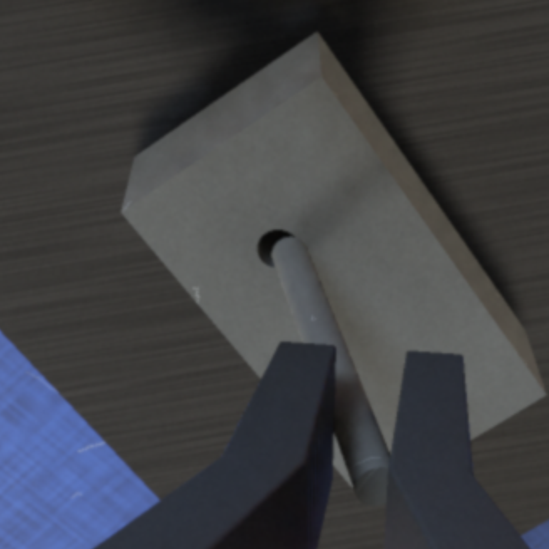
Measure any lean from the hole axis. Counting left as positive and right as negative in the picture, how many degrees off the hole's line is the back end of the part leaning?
-9°

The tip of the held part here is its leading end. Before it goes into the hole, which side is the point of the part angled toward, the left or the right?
It's angled toward the left.

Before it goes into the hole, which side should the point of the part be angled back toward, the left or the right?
It should be angled back toward the right.

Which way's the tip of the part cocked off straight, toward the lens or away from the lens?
Toward

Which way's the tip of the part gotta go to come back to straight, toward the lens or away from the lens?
Away

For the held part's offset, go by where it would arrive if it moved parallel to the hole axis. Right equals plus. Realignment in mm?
-1.9 mm
